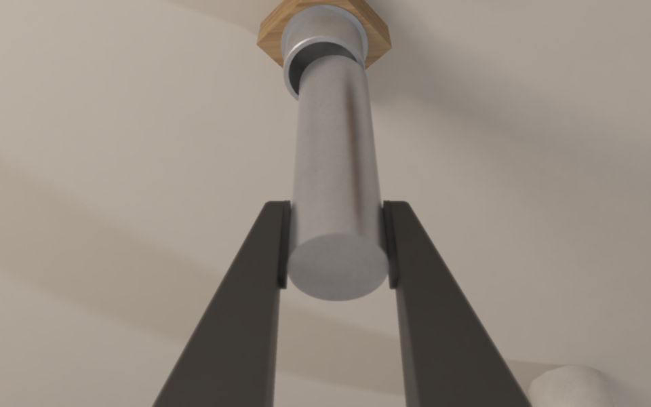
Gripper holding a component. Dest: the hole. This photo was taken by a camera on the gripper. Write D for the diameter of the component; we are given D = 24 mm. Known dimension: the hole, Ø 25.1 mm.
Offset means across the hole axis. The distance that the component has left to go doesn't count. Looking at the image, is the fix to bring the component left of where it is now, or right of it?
The fix is to bring it left.

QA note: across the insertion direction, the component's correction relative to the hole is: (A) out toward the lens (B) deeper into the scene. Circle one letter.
A

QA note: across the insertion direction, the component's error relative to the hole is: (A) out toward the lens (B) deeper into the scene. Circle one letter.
B

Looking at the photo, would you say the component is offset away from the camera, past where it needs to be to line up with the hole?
Yes
